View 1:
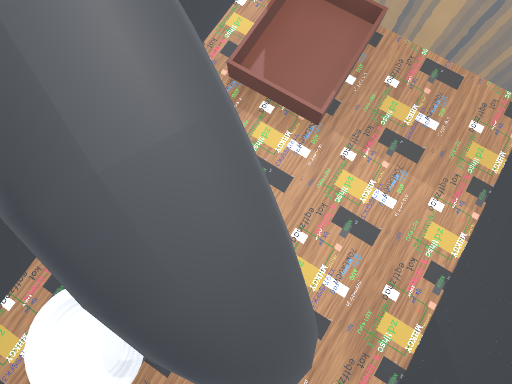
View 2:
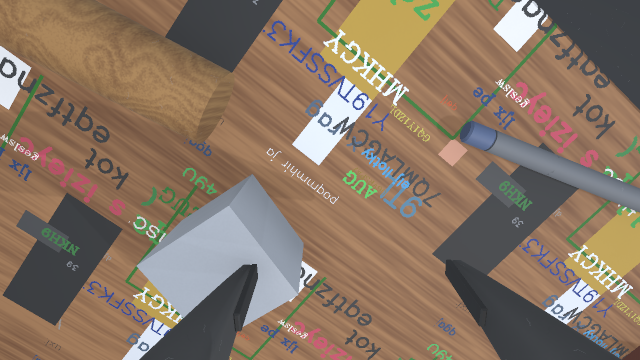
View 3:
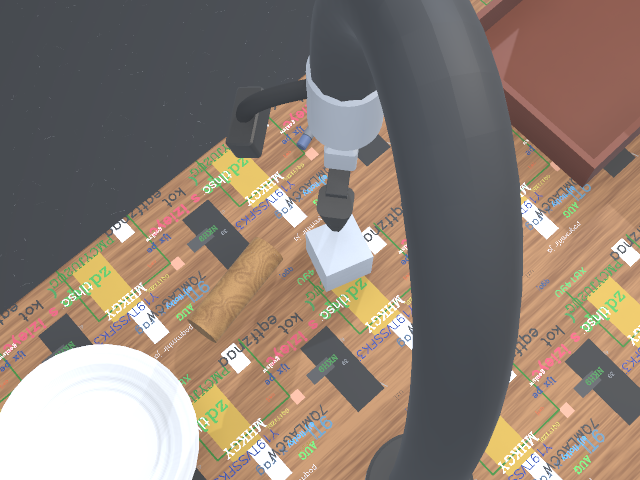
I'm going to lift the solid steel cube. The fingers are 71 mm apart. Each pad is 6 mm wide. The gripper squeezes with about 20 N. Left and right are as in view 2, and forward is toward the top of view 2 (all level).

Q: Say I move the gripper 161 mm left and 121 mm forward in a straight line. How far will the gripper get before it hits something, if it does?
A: All the way
